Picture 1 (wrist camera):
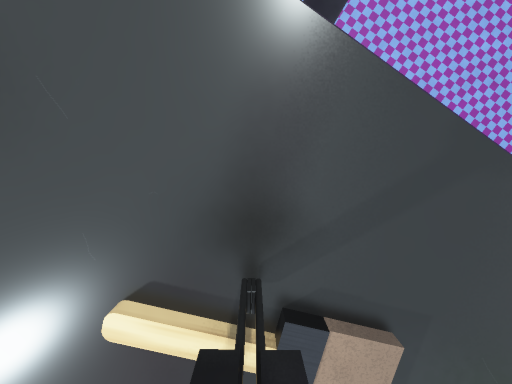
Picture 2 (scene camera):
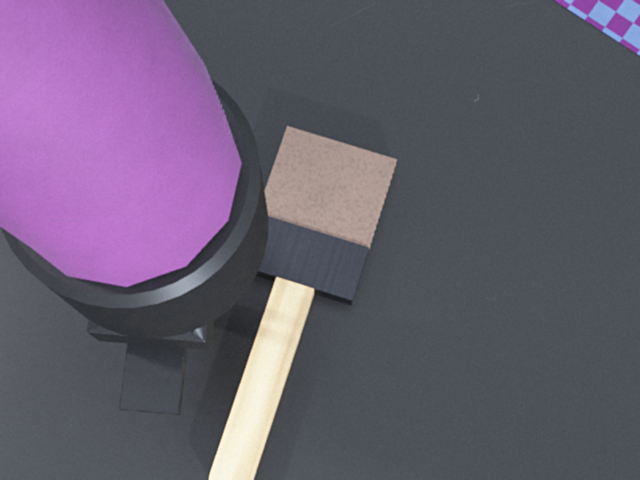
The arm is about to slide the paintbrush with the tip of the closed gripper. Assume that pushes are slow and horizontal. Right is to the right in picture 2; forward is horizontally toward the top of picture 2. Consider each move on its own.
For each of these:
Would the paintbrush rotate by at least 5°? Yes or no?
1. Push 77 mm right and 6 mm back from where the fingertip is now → Yes
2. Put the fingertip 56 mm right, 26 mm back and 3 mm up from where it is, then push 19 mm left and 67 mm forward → No
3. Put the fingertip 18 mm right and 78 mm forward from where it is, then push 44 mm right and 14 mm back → Yes
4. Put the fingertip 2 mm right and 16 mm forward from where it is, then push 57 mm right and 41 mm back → Yes
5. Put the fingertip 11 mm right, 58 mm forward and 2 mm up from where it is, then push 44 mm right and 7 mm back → Yes
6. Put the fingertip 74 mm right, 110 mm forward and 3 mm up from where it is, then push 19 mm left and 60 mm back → No
